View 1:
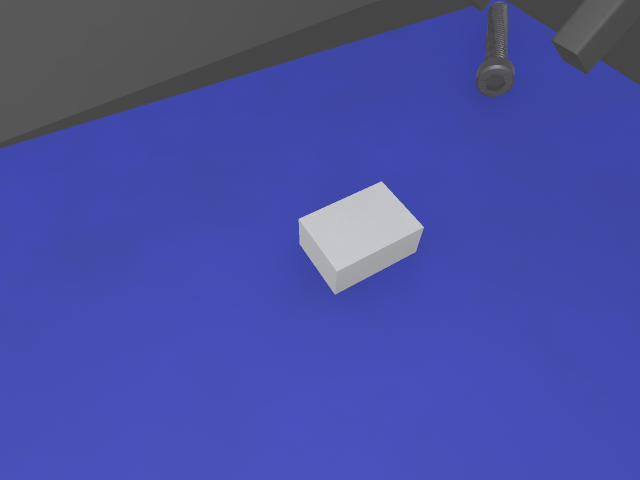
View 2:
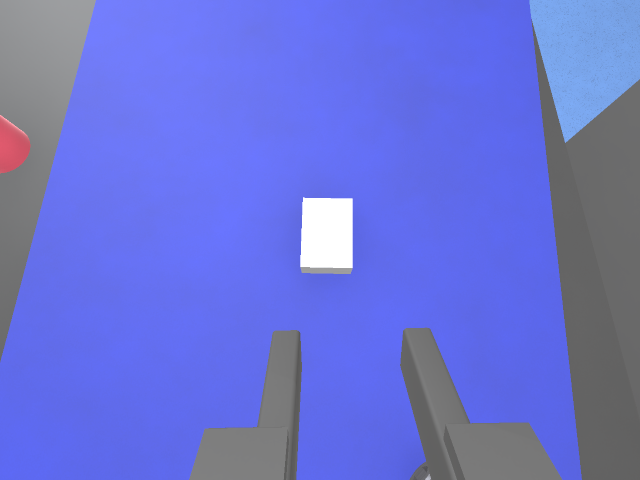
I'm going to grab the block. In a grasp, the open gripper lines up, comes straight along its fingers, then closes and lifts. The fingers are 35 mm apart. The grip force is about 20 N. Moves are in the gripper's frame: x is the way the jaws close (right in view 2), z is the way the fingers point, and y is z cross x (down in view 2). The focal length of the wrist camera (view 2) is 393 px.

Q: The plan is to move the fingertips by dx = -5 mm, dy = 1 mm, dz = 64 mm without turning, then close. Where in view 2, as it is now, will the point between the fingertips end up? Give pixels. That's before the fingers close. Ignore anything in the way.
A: (331, 266)

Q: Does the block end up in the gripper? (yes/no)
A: no
